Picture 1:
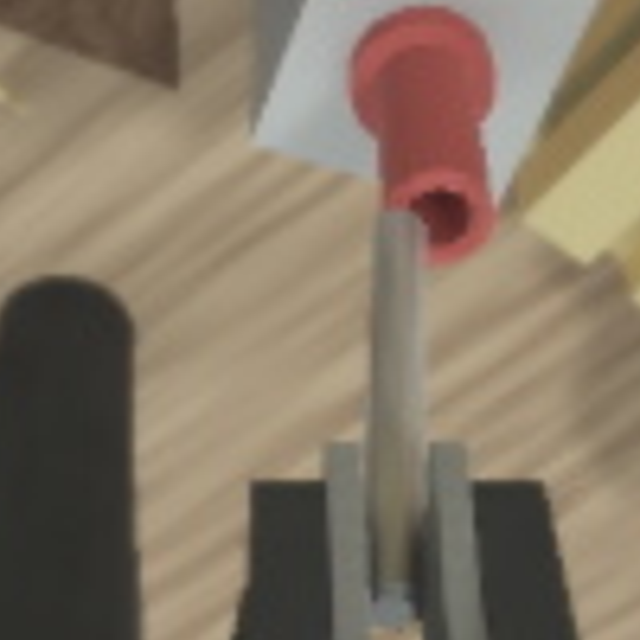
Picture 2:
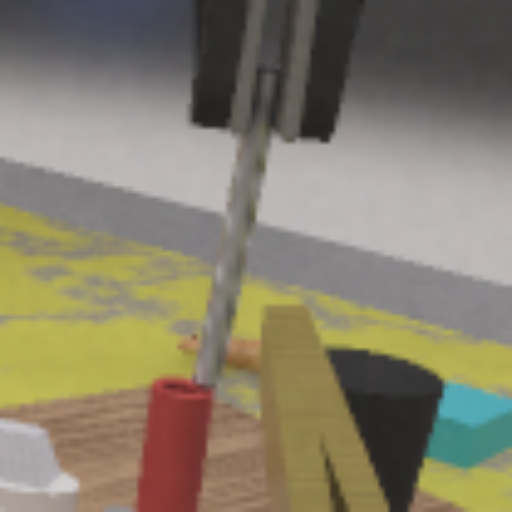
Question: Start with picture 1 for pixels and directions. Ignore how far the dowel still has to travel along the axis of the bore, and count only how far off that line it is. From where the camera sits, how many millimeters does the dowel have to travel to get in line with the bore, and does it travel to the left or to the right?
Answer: 3.3 mm, to the right
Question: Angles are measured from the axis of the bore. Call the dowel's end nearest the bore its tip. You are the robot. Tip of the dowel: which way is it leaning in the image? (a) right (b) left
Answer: a
